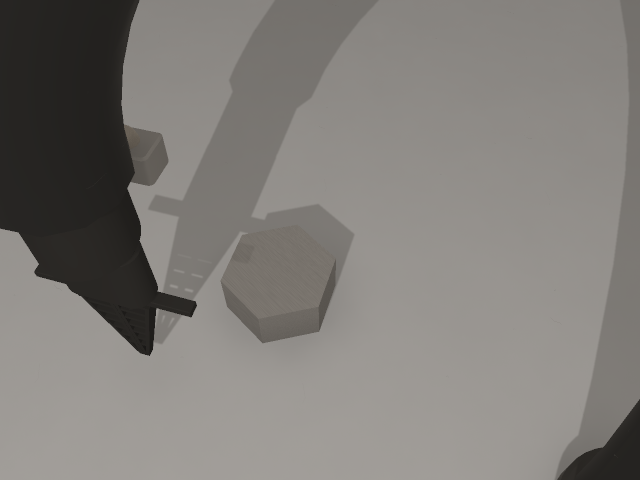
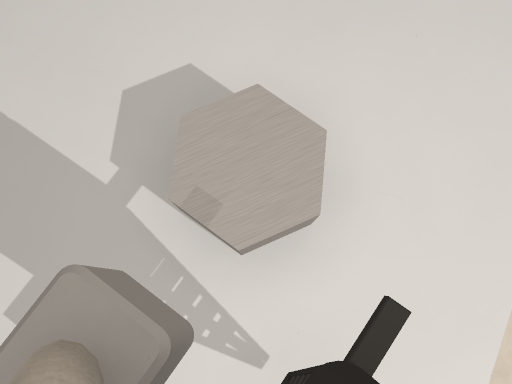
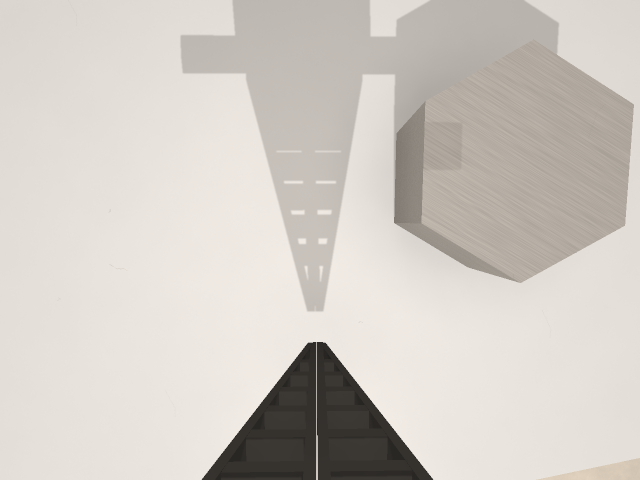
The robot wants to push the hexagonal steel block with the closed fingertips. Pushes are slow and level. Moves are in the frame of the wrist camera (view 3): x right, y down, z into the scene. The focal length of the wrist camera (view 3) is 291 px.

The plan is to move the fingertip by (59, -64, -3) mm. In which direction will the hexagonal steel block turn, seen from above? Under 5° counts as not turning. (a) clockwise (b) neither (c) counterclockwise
b

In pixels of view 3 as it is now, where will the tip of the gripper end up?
(446, 209)
